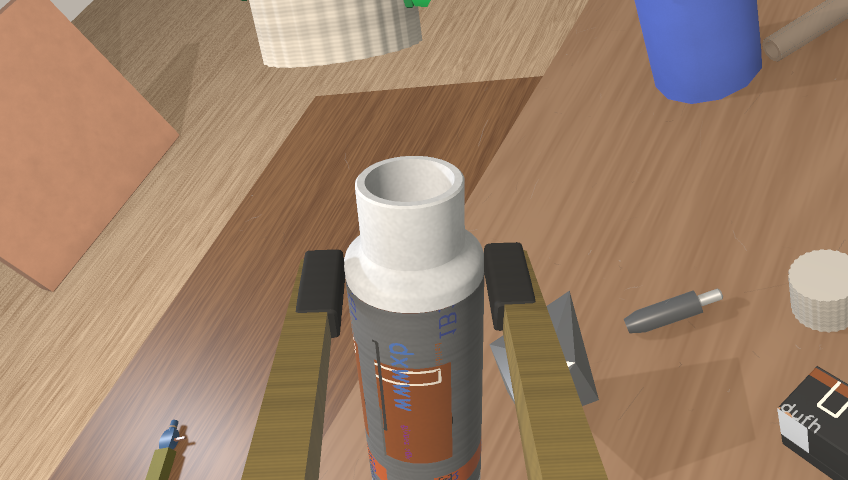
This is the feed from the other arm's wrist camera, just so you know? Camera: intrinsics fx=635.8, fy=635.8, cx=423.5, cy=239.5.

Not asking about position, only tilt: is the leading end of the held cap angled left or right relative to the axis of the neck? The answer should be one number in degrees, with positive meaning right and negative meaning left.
+5
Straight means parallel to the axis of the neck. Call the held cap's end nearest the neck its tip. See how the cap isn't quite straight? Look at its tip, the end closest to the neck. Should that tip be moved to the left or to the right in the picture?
Left
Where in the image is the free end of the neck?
(409, 179)
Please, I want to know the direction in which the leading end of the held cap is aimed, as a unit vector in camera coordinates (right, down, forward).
[0.13, 0.90, 0.42]
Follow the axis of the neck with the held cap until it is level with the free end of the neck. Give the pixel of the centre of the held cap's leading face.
(357, 179)
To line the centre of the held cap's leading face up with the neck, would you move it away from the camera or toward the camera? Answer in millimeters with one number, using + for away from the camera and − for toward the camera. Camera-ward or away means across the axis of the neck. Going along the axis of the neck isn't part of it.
-1.4
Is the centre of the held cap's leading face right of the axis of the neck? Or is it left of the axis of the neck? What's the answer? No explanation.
left
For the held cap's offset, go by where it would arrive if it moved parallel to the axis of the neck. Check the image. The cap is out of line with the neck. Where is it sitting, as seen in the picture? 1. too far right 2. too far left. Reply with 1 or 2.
2
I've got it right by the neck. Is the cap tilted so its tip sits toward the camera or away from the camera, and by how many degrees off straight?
Tip toward the camera, 9°
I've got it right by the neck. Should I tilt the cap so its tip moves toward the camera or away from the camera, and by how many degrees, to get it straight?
Tip away from the camera, 9°
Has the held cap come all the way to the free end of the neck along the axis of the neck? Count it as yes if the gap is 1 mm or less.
no
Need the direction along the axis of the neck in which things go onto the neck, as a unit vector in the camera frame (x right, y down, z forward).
[0.04, 0.83, 0.55]
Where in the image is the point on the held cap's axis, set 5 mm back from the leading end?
(338, 18)
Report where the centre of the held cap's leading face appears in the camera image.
(343, 50)
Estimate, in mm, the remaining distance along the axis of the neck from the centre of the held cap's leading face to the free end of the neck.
24.4 mm
